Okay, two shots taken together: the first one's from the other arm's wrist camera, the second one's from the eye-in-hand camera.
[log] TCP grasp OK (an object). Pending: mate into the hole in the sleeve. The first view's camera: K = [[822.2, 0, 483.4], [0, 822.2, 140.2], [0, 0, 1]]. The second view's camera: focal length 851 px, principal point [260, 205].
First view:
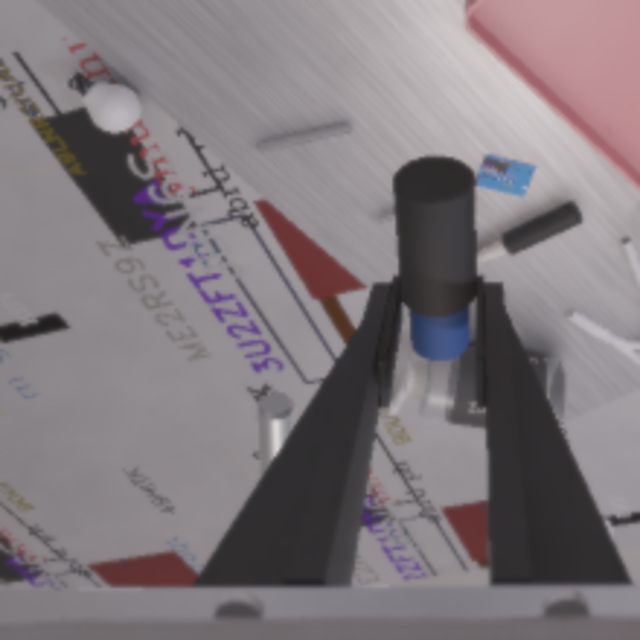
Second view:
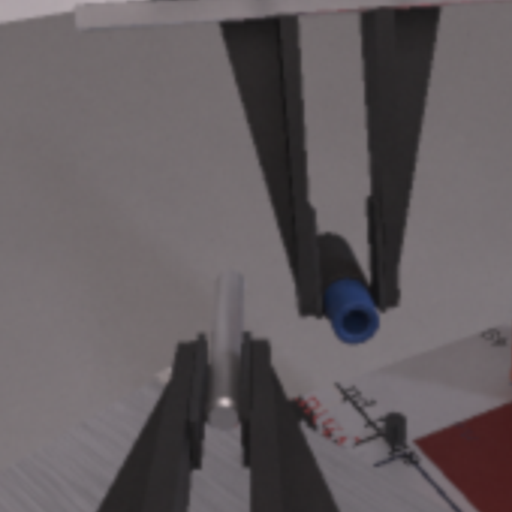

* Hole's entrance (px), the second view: [356, 324]
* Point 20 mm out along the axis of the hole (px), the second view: [375, 368]
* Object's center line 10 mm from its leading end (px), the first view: [277, 439]
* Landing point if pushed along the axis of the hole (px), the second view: [230, 280]
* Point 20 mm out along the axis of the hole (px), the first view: [442, 407]
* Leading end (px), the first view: [276, 403]
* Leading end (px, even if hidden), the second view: [230, 281]
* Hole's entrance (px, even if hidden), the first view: [440, 340]
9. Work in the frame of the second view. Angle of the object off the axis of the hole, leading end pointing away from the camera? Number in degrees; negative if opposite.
3.0
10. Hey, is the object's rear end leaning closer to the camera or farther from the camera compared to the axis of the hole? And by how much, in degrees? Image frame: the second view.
Closer, 3.0 deg
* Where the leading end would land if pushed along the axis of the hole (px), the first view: [275, 401]
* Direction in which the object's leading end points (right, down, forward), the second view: [-0.01, -0.35, 0.94]
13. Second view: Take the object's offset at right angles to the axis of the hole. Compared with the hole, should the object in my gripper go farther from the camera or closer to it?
It should go farther from the camera.
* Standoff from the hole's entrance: 0 mm
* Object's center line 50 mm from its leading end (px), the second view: [224, 398]
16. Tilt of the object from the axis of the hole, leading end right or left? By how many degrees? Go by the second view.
Right, 5.4 deg
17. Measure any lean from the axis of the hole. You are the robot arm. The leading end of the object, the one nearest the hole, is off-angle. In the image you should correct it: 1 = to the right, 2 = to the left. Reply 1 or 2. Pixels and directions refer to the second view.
2
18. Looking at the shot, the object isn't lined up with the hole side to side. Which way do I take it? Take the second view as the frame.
Right
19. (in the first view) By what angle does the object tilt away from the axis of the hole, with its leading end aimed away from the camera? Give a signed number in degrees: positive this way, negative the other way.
0.5
